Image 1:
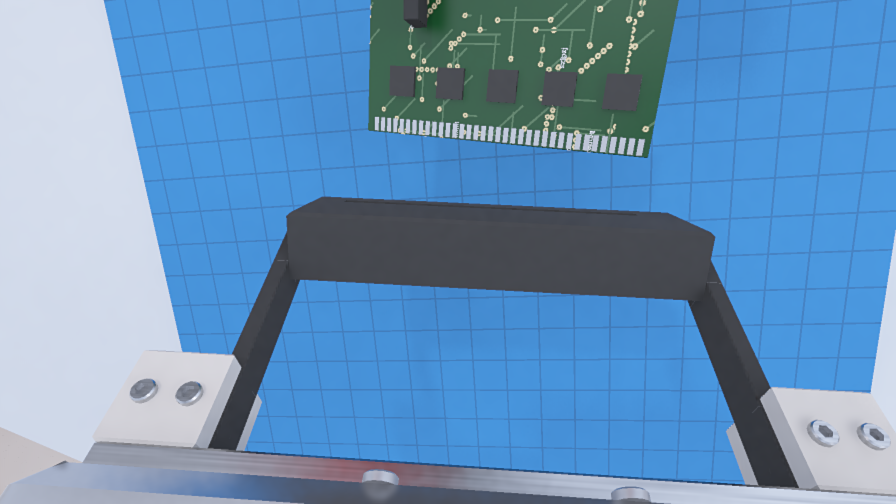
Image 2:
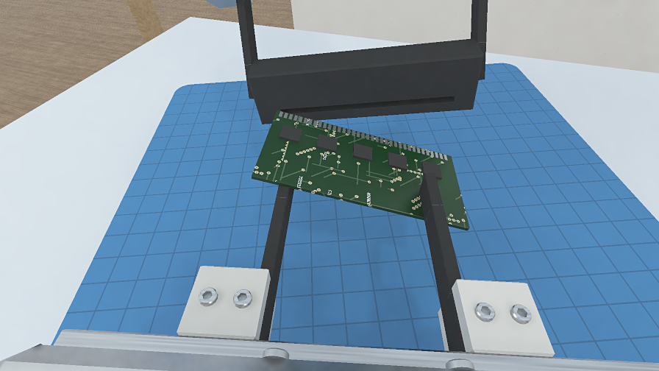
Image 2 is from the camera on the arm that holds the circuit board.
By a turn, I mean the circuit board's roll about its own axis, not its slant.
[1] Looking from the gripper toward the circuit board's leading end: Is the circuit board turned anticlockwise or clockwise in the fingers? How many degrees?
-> 13° clockwise
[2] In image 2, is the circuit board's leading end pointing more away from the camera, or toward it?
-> Away
